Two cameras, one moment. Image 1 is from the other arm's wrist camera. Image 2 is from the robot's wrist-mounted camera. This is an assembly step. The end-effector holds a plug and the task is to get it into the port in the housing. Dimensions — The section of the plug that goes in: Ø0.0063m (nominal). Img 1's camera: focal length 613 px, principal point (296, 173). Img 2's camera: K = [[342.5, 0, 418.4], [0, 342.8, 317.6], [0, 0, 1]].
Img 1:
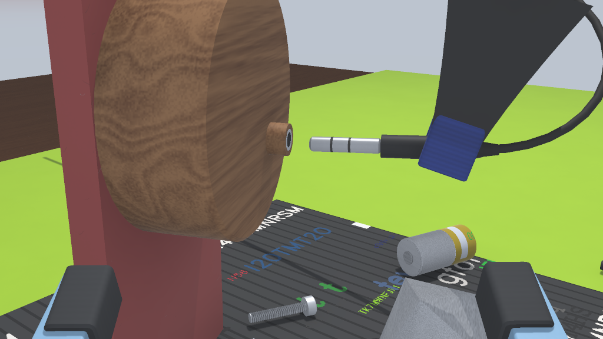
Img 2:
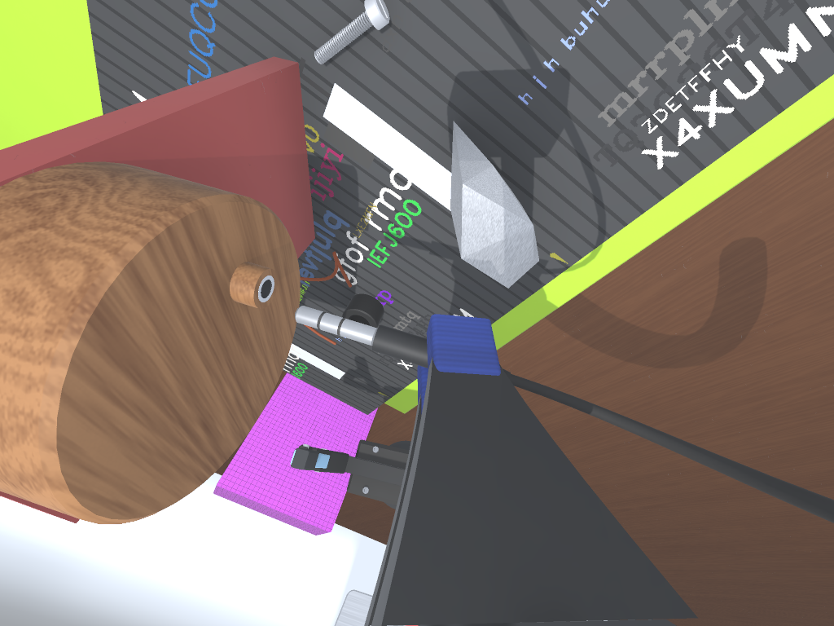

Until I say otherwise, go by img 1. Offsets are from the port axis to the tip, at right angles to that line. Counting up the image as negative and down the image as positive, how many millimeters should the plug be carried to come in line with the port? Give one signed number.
-1 mm
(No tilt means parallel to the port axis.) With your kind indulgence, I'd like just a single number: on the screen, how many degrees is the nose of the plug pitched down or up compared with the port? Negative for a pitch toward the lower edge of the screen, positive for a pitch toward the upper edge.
-2.4°
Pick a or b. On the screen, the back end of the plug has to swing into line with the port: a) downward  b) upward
a
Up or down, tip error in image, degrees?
Down 2.4°
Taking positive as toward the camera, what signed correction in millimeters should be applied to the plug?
-7 mm
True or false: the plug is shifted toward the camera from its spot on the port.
True
